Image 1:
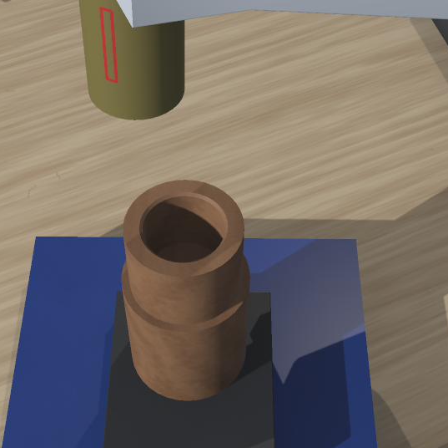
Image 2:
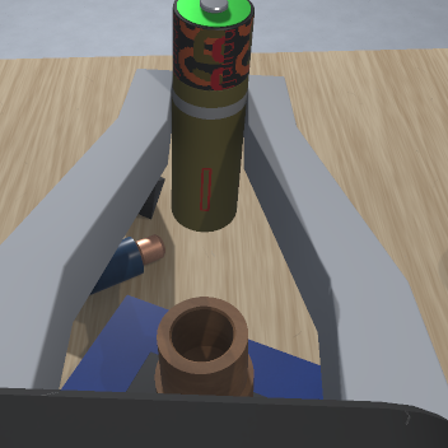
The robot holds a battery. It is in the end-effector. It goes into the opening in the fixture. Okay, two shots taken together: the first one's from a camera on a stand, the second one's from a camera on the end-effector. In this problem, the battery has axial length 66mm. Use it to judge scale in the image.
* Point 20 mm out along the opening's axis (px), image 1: [181, 170]
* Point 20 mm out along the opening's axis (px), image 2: [200, 290]
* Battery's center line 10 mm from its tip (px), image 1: [134, 47]
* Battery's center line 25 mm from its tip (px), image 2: [207, 141]

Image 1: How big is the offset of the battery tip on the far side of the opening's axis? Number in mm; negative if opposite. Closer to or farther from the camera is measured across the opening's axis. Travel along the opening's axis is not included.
-1
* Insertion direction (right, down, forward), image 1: [-0.03, 0.60, 0.80]
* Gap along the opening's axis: 46 mm
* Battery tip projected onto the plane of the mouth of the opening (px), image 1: [150, 232]

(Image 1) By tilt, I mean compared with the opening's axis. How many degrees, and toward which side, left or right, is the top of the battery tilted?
2 degrees, right

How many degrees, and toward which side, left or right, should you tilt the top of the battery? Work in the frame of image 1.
2 degrees, left
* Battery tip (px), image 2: [204, 208]
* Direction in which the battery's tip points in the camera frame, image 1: [-0.05, 0.66, 0.75]
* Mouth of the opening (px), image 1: [183, 226]

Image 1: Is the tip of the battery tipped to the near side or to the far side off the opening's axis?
Near side

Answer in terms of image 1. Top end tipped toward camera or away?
away
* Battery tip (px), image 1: [136, 89]
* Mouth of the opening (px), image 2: [202, 333]
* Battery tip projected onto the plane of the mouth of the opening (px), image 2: [208, 312]

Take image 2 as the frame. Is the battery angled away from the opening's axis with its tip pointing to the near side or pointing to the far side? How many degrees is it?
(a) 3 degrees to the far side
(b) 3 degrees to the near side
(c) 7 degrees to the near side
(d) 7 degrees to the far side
a
